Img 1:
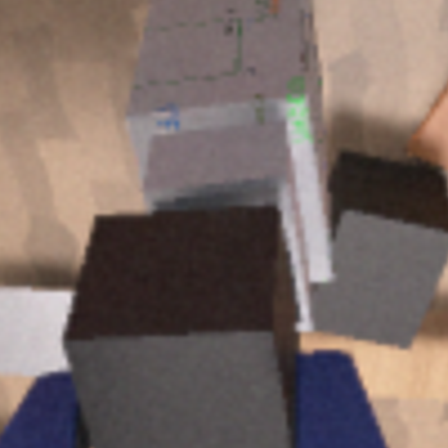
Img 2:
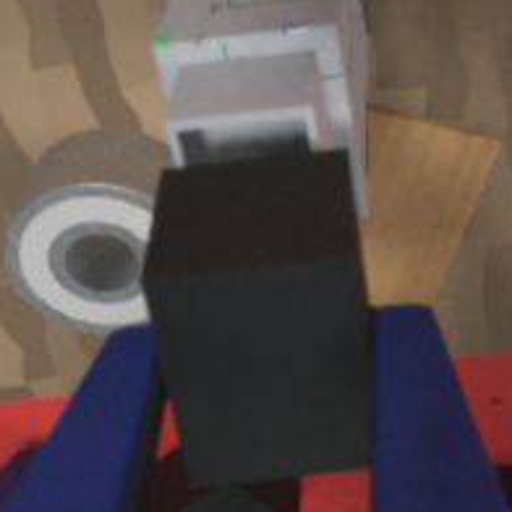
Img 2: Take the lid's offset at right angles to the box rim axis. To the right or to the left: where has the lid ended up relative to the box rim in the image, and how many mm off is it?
To the right, 3 mm
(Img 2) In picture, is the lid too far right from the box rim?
Yes
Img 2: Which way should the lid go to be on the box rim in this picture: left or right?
left
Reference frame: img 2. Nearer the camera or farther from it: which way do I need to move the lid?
Nearer the camera.
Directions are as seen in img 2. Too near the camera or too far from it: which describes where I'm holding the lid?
Too far from it.
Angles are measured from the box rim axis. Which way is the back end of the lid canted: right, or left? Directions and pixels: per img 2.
It's canted right.
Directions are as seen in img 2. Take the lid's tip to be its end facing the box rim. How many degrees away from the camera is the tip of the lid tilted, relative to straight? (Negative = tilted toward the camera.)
4°
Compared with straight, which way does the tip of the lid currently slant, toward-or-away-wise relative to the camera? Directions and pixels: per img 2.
Away from the camera
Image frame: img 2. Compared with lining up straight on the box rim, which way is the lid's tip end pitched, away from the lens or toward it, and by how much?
Away from the lens, 4°
